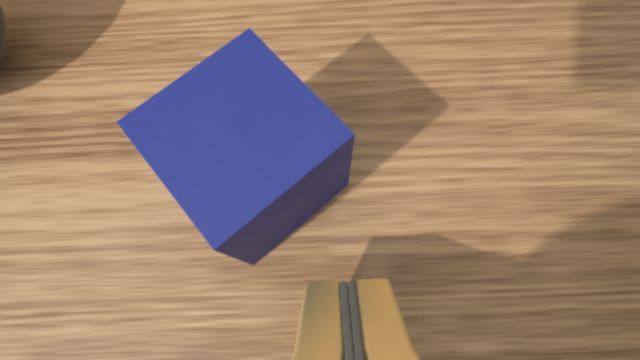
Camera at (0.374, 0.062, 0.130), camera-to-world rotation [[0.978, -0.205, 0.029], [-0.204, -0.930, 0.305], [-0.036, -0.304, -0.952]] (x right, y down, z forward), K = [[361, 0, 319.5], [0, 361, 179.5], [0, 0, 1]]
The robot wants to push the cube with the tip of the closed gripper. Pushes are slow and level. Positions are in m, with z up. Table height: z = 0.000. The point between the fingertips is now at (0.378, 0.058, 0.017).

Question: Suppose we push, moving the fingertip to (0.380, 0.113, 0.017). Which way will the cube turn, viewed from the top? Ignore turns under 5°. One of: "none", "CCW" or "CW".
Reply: CCW

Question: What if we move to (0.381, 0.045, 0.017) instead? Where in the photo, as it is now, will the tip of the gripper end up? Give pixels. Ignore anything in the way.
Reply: (367, 351)
